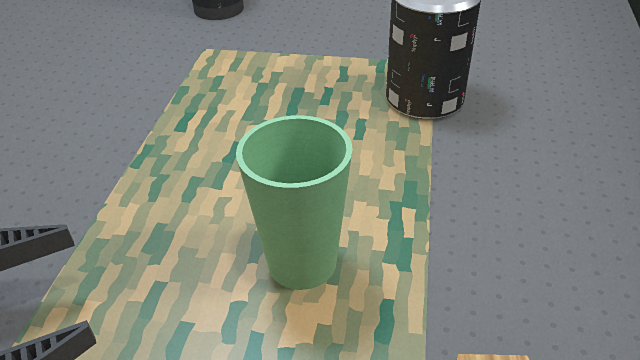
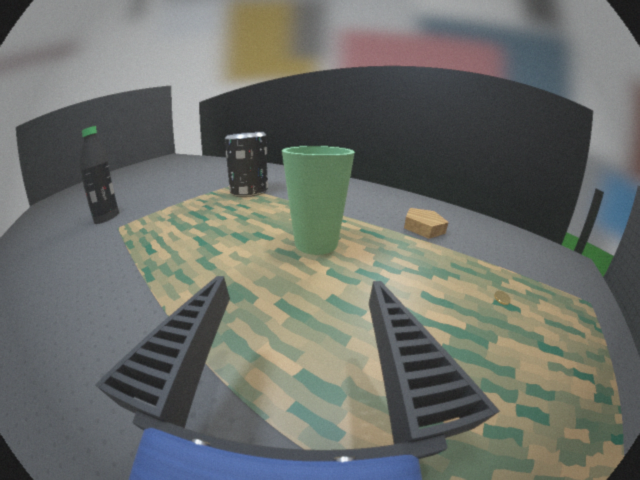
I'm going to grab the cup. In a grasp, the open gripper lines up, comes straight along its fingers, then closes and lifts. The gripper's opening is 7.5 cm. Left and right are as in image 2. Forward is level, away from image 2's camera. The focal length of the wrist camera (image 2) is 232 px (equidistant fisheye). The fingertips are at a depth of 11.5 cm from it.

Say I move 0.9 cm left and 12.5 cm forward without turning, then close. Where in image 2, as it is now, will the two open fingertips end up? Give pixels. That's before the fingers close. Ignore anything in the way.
[261, 204] and [337, 205]

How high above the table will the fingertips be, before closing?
4.9 cm

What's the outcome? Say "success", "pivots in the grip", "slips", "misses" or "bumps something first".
bumps something first

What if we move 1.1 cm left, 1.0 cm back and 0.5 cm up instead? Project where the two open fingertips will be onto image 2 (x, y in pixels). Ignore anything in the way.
[198, 291] and [351, 299]

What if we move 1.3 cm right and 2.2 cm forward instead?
[259, 264] and [384, 267]

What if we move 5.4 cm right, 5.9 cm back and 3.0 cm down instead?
[330, 426] and [476, 402]

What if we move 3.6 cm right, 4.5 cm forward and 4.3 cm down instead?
[301, 294] and [396, 294]
